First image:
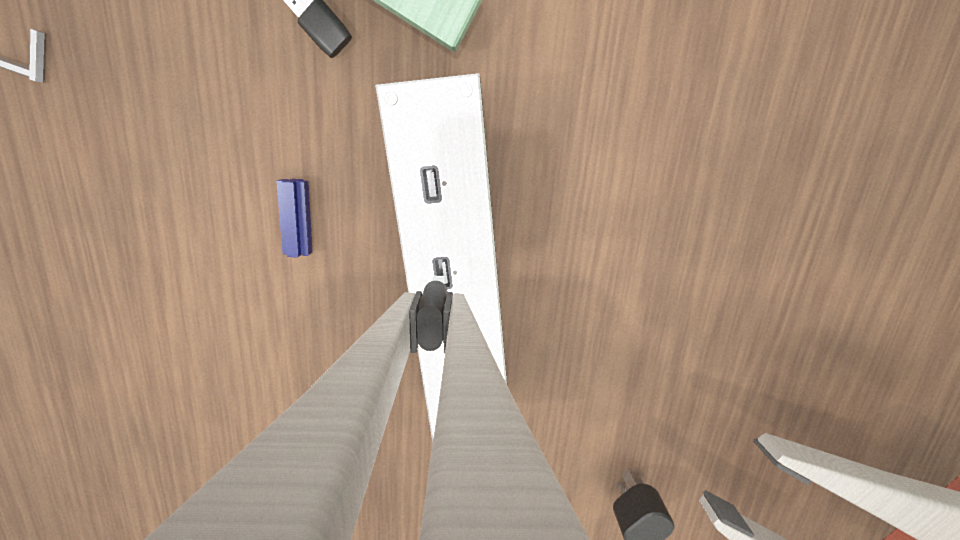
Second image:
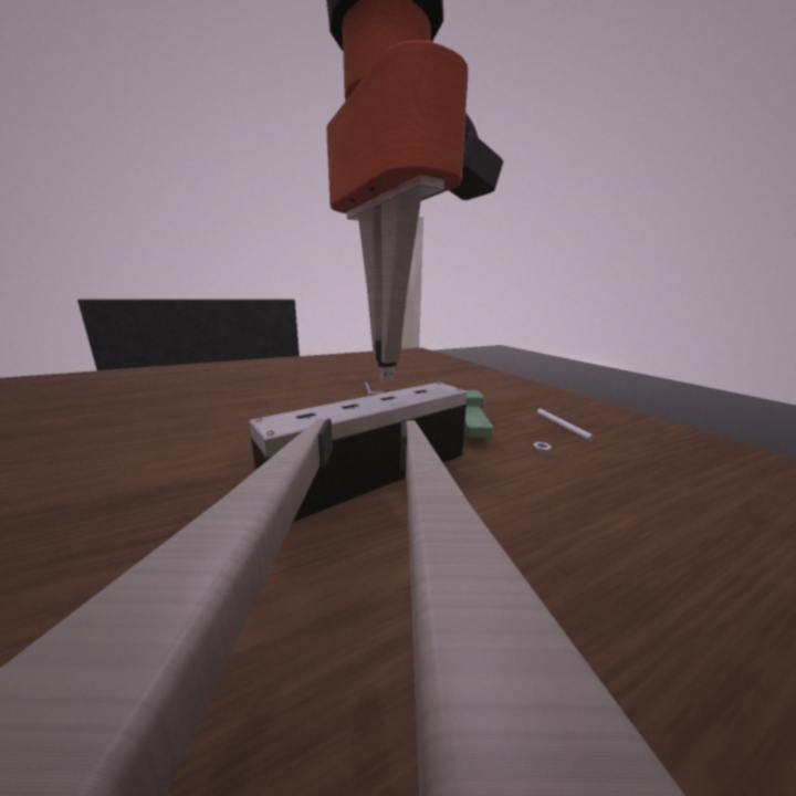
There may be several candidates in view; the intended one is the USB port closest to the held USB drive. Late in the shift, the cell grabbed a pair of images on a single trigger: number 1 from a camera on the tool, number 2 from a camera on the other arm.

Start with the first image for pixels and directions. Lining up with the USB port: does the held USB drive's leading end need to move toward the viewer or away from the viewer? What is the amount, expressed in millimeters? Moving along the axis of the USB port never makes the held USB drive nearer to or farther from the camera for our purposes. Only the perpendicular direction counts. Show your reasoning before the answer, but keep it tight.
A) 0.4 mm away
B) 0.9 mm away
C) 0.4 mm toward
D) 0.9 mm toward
The first image: tip at (438, 290), USB port at (442, 273)
The second image: tip at (387, 379), USB port at (388, 398)
Let g be the gap along the axis, d the offset away from the first image's camera, and s the offset to the right in the first image
s ≈ 0.1 mm
In the first image it looks 6.6 mm out along the axis: 0.33 g + 0.94 d = 6.6
In the second image it looks 16.5 mm out along the axis: 0.95 g - 0.08 d - 0.3 s = 16.5
Solving: g = 17.5 mm, d = 0.9 mm
Final answer: D

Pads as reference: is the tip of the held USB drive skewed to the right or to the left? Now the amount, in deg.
0°

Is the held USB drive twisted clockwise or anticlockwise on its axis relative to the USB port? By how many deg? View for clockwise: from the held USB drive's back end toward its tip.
Clockwise, 7°
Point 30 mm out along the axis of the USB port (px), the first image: (436, 300)
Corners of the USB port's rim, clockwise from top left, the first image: (434, 260), (446, 258), (450, 286), (438, 288)
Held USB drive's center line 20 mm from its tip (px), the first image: (433, 311)
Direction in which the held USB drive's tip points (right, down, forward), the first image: [0.00, -0.30, 0.95]
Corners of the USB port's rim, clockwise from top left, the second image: (380, 399), (392, 396), (395, 398), (383, 400)
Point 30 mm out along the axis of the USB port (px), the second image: (388, 365)
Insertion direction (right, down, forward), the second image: [-0.01, 0.95, 0.31]
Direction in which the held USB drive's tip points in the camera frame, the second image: [-0.01, 0.95, 0.31]
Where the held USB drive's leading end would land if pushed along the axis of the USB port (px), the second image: (387, 398)
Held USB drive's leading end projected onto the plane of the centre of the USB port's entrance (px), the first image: (442, 275)
